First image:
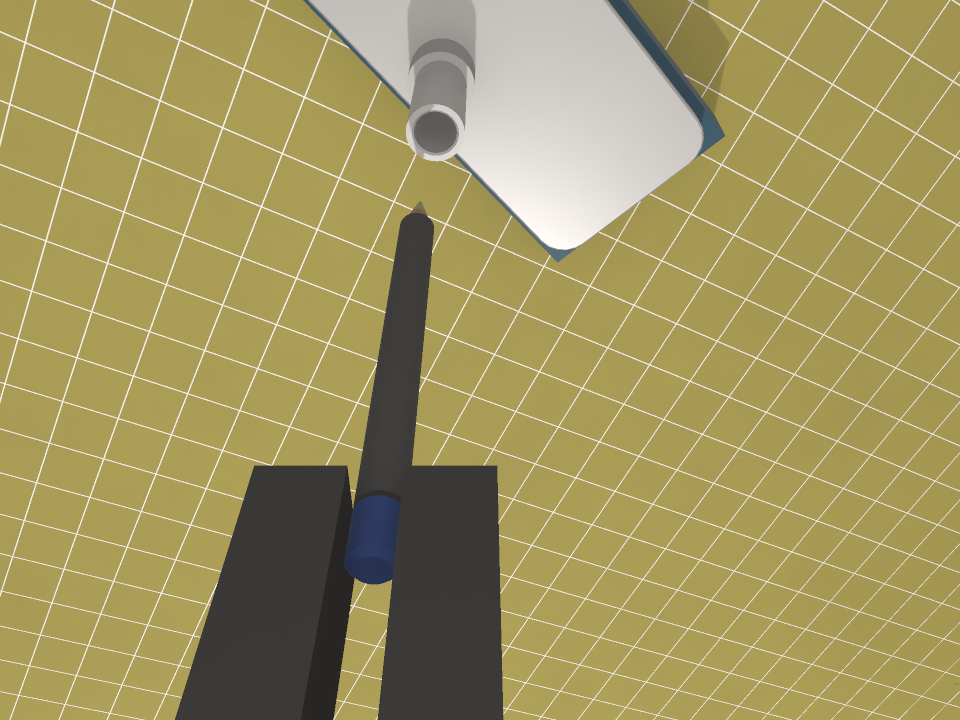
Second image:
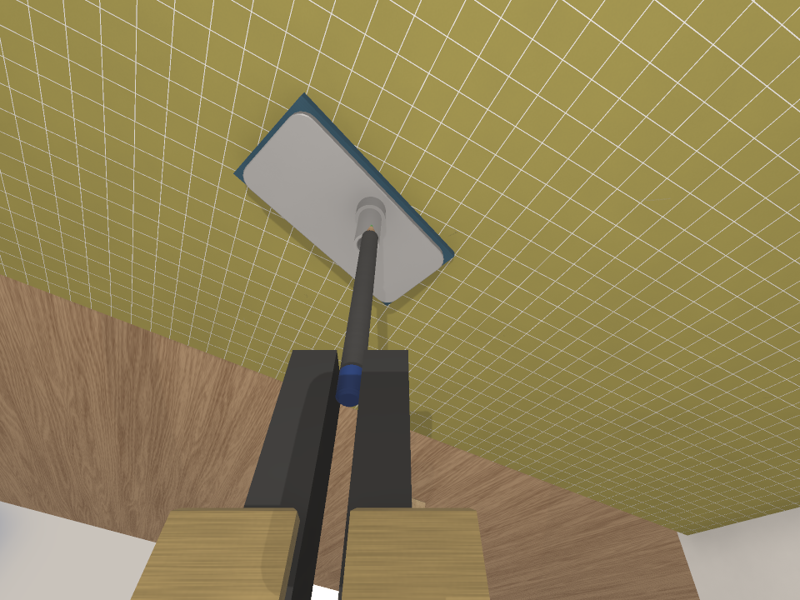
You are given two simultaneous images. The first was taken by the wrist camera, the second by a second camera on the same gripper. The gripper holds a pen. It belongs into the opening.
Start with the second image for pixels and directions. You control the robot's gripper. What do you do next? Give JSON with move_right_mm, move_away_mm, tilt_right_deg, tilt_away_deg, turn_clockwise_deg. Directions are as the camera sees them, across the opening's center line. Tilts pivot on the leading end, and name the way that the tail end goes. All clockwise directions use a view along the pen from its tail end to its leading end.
{"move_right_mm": -1.2, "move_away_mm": 14.0, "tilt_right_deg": 0, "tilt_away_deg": 0, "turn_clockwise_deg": 0}
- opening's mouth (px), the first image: (435, 133)
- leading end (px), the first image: (420, 202)
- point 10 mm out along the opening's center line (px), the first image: (433, 151)
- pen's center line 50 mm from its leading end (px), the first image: (403, 330)
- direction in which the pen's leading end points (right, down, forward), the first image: [0.00, -0.59, 0.81]
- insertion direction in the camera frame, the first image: [0.00, -0.59, 0.81]
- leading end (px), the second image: (371, 225)
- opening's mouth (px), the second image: (366, 245)
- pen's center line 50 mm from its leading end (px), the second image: (363, 286)
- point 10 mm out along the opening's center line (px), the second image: (364, 255)
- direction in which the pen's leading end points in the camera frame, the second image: [0.00, -0.59, 0.81]
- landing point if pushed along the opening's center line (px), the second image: (372, 220)
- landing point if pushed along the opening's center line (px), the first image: (421, 191)
